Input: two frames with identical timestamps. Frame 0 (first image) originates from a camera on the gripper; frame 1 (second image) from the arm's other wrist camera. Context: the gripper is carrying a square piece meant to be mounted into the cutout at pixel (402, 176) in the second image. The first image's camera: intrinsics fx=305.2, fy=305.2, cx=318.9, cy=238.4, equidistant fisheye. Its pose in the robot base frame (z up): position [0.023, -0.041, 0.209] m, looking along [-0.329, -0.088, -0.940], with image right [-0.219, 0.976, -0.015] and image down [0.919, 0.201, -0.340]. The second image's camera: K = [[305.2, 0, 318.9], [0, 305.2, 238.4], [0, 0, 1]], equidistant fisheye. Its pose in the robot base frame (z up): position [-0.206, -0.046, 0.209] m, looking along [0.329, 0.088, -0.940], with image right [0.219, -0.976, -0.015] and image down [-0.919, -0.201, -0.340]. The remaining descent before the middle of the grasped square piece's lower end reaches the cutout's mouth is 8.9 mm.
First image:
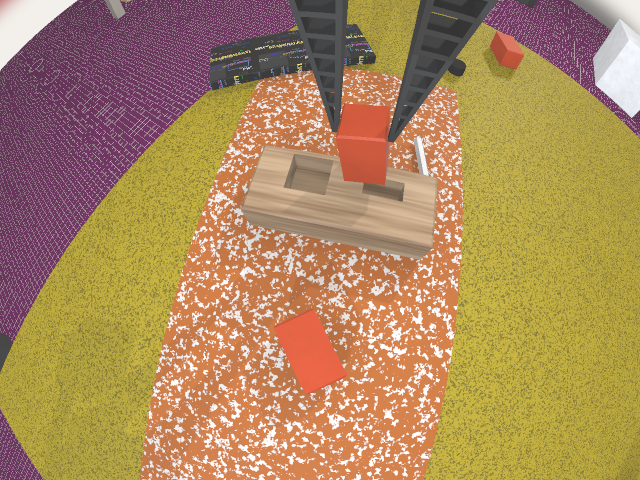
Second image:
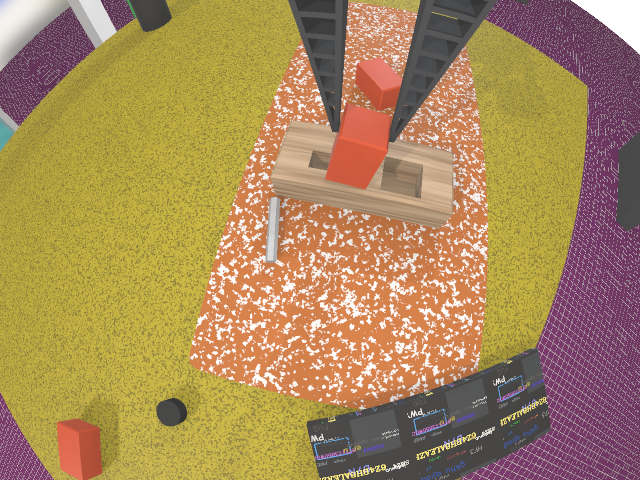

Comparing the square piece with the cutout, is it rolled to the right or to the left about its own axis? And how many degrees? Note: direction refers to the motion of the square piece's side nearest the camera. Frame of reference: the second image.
right, 1 degree
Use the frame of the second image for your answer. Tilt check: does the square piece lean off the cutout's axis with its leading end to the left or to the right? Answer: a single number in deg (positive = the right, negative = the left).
-9
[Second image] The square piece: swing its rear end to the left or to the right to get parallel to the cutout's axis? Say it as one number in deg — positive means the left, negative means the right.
9
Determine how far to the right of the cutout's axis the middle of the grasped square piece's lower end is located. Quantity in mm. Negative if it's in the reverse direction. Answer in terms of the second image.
-37.3
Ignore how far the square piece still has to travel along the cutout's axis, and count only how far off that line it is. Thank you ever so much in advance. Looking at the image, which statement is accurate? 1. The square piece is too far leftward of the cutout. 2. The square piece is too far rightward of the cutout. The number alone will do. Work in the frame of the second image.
1
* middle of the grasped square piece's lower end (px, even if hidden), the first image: (367,166)
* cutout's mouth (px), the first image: (309,173)
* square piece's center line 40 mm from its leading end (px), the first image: (364,127)
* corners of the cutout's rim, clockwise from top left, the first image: (294,153), (333,160), (325,195), (283,187)
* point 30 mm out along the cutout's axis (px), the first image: (306,147)
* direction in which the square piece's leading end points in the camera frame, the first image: [0.17, 0.36, 0.92]
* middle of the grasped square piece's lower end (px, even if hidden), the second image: (348,168)
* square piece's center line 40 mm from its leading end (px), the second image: (364,131)
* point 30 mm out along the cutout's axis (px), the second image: (413,151)
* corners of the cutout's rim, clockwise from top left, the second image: (385,156), (423,164), (420,198), (380,189)
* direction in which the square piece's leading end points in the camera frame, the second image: [-0.14, 0.31, 0.94]
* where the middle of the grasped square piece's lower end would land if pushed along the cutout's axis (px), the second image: (347,175)
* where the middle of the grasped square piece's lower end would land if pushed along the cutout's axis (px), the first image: (365,173)
